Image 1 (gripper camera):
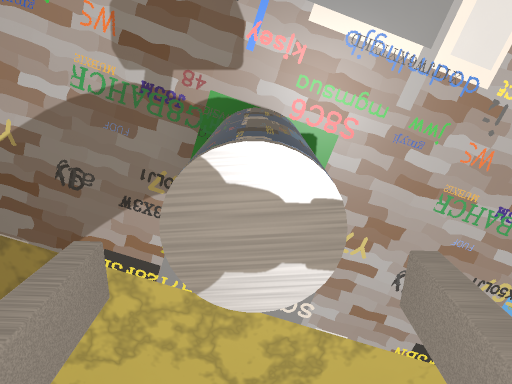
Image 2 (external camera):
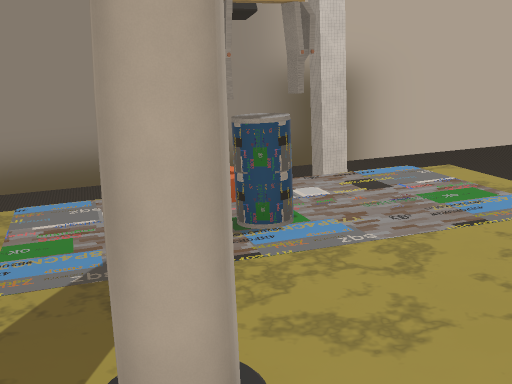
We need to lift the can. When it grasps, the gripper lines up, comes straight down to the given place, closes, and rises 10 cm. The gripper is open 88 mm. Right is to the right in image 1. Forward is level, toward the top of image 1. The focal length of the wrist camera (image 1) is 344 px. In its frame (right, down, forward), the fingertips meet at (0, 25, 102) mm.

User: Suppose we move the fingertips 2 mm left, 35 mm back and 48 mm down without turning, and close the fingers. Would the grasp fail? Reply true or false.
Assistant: true

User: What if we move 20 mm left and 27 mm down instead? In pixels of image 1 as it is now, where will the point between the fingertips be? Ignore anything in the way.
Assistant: (201, 234)

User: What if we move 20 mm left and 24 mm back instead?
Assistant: (192, 339)

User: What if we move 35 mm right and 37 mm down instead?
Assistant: (344, 224)

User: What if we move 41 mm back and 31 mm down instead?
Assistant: (256, 319)

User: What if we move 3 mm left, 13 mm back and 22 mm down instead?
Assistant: (248, 273)

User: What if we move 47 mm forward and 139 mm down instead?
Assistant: (258, 89)

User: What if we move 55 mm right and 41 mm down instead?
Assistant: (391, 220)
